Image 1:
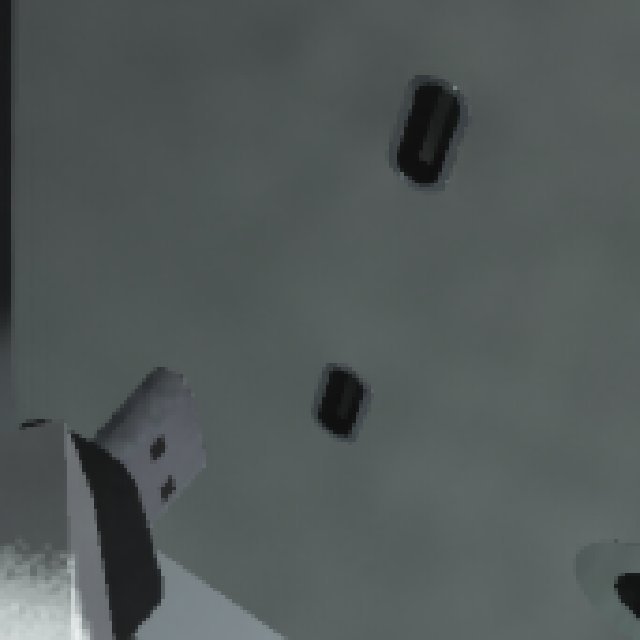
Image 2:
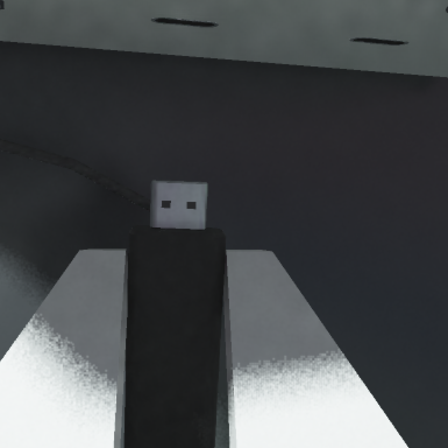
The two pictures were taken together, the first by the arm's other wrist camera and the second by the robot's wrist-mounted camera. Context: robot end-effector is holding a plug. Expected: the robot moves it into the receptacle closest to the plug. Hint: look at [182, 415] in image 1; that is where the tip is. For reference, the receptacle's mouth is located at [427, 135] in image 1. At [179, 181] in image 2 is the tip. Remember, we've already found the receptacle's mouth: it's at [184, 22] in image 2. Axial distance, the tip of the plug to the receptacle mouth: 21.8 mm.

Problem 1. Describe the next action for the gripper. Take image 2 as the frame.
Twist the plug 15° clockwise, as seen from its back end. Then slide it straight in.
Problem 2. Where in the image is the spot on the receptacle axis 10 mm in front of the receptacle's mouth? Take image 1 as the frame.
[317, 261]
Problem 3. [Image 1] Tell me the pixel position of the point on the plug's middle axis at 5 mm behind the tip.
[123, 481]
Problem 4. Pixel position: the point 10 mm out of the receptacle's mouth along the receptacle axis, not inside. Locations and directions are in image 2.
[182, 97]
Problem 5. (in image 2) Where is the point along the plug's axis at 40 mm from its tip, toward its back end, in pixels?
[169, 436]
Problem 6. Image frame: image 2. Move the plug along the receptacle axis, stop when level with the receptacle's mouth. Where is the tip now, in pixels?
[184, 22]
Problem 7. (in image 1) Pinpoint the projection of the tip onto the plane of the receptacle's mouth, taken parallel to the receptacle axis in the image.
[429, 135]
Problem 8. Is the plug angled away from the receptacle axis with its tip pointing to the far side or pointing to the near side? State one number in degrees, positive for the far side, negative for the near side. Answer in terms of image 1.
0
